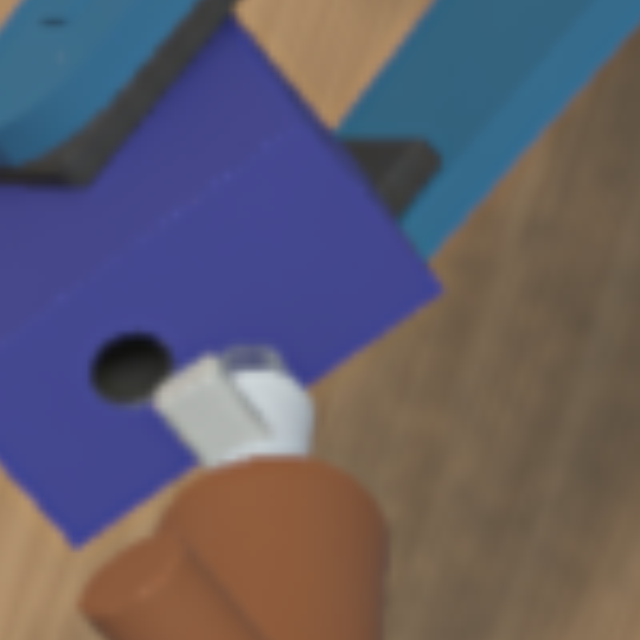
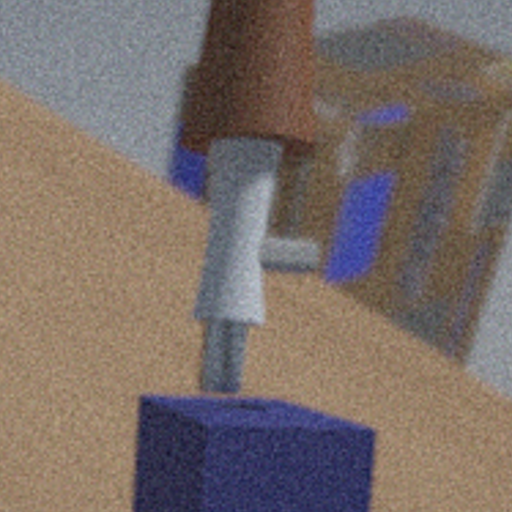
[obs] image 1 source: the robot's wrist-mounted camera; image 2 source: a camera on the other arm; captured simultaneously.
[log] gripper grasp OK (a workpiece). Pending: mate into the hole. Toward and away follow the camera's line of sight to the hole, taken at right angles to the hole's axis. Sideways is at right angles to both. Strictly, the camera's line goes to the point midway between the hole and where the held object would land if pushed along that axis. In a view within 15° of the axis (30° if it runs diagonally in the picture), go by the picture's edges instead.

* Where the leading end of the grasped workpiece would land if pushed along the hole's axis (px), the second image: (216, 410)
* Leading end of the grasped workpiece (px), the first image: (247, 374)
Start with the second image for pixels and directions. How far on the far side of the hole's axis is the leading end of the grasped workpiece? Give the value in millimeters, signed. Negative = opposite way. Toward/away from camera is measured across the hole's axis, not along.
-5.4
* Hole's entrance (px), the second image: (242, 406)
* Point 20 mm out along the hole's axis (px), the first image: (203, 527)
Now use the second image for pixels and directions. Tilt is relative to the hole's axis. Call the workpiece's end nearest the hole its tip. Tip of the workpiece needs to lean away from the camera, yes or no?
Yes
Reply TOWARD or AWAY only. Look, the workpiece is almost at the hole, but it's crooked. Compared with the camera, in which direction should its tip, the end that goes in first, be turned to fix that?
AWAY
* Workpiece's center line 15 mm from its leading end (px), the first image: (262, 496)
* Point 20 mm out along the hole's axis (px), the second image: (258, 180)
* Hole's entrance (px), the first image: (131, 369)
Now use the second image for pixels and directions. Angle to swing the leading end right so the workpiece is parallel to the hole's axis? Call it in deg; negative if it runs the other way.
2
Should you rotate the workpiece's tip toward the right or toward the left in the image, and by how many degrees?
Toward the right, 2°
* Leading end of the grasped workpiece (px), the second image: (218, 392)
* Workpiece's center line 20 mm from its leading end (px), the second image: (243, 162)
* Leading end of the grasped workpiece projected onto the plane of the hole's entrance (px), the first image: (241, 362)
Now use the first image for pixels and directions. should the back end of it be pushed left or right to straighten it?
right
